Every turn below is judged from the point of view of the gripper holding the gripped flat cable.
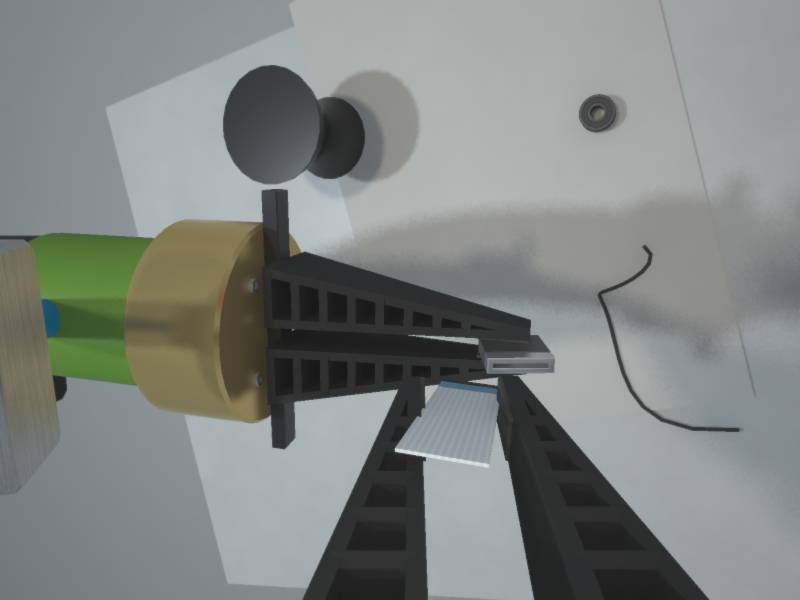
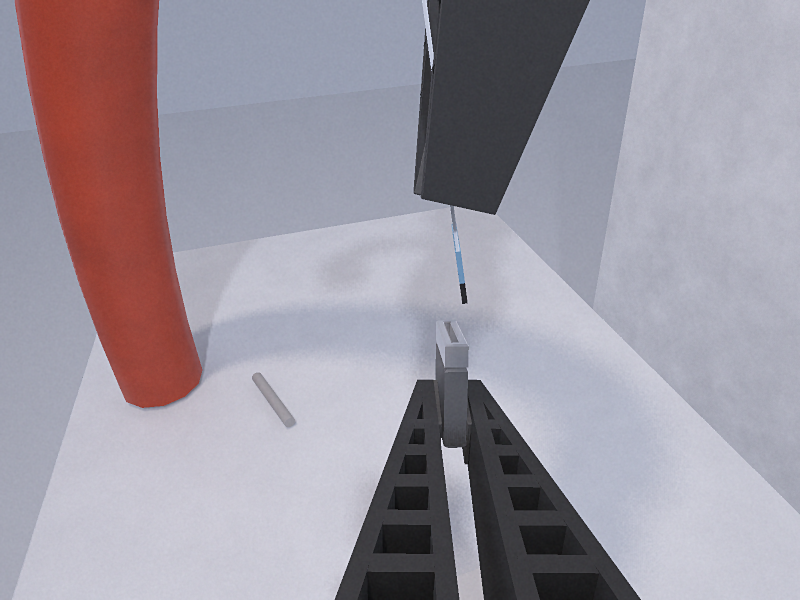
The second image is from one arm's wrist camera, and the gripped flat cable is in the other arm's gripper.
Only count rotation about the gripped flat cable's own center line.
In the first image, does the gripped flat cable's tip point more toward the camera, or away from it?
away

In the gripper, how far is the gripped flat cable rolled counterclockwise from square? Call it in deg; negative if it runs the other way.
-6
